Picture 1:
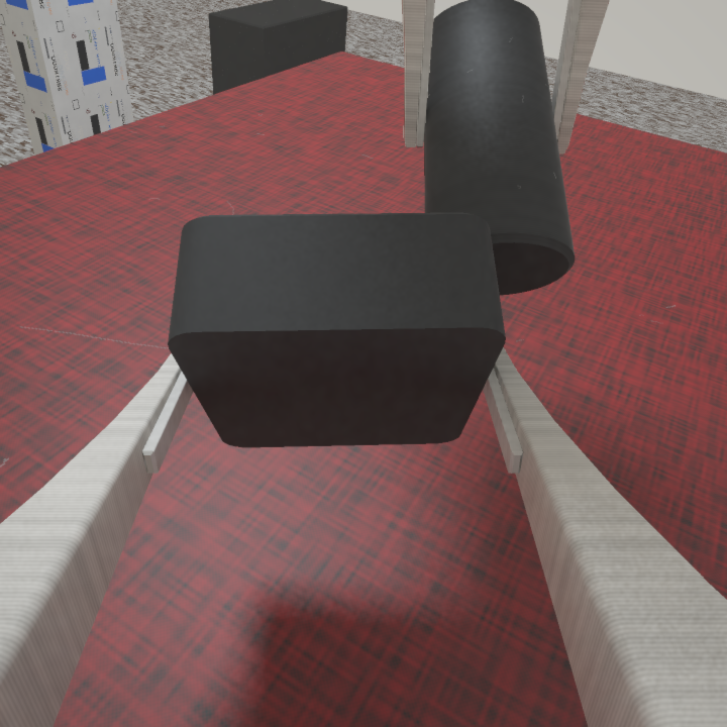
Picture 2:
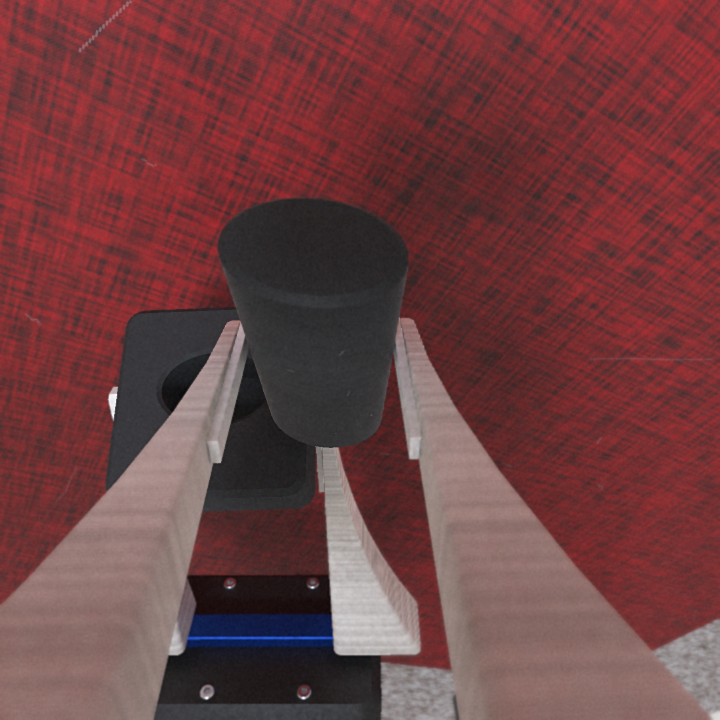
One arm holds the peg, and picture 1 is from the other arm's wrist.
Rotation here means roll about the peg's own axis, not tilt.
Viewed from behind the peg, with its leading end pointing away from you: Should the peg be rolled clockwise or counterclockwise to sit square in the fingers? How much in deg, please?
counterclockwise, 9 degrees
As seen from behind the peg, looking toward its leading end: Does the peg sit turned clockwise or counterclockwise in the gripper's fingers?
clockwise
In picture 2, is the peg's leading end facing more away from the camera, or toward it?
away
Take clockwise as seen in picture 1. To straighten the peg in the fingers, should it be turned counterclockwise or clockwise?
clockwise
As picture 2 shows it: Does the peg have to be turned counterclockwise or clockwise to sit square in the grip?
counterclockwise
